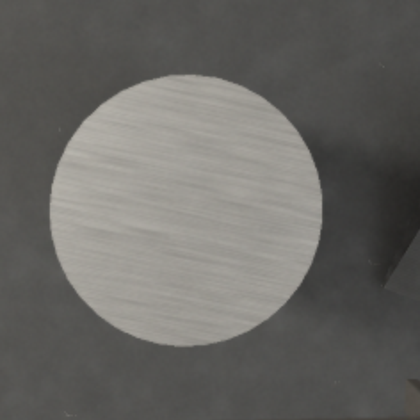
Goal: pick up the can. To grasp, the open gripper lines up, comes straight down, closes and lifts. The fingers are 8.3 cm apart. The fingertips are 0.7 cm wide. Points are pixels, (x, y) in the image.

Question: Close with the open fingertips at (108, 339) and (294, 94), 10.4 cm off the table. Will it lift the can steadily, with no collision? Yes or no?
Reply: Yes
